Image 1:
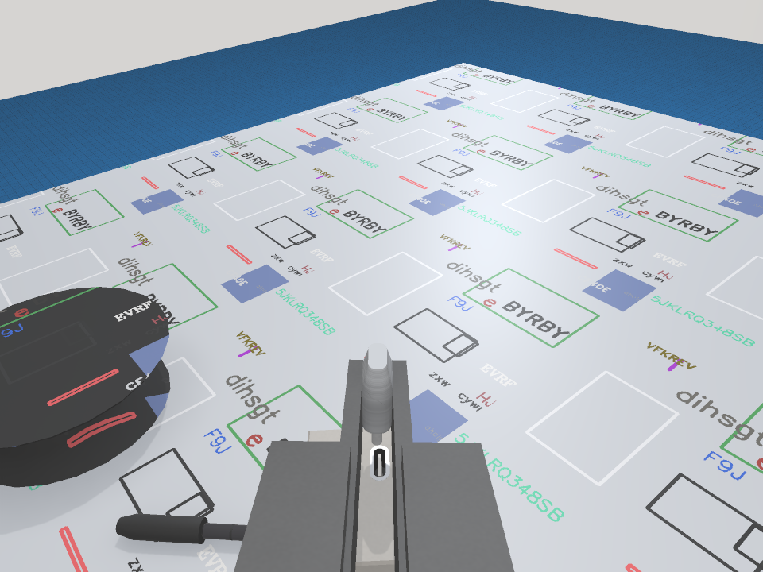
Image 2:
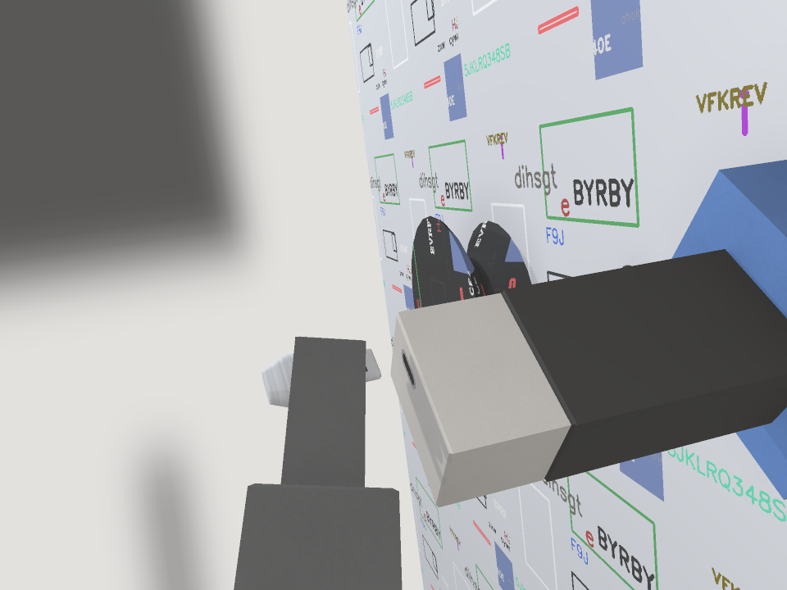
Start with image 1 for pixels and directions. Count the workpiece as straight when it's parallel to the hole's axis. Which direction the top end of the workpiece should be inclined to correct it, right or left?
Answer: It should be inclined to the left.

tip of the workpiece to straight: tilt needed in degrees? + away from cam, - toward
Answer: -4°

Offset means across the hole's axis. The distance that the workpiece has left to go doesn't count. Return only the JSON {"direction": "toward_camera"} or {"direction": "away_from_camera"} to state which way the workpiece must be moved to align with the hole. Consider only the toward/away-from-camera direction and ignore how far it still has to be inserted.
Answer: {"direction": "toward_camera"}

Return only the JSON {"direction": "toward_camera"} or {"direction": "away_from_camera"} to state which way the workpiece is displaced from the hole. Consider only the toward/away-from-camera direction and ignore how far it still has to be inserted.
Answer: {"direction": "away_from_camera"}
